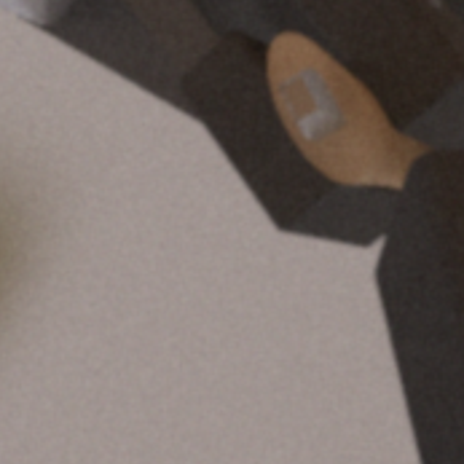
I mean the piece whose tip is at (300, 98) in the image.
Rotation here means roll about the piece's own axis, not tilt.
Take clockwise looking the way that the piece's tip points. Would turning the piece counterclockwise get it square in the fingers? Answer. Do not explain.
no

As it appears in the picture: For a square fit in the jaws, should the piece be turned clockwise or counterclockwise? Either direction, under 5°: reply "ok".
counterclockwise
